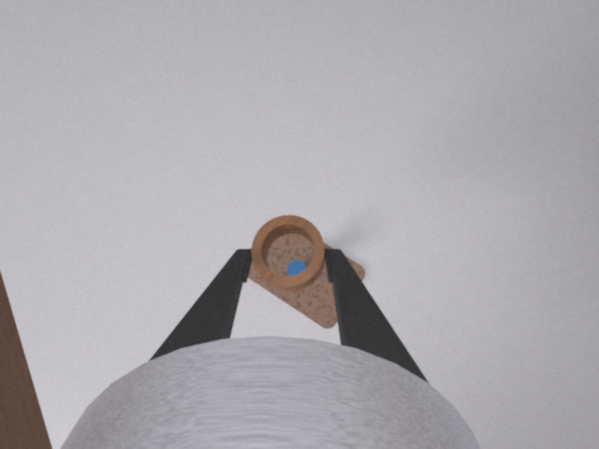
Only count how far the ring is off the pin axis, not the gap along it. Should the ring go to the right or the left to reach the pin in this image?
The left
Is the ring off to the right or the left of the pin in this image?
The right
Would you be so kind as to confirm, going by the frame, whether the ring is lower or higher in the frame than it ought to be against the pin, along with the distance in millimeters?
Higher, 2.7 mm
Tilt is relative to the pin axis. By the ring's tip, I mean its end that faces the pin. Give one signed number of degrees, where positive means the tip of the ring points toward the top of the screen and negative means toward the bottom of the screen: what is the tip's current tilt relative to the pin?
-8
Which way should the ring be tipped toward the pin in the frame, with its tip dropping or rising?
rising
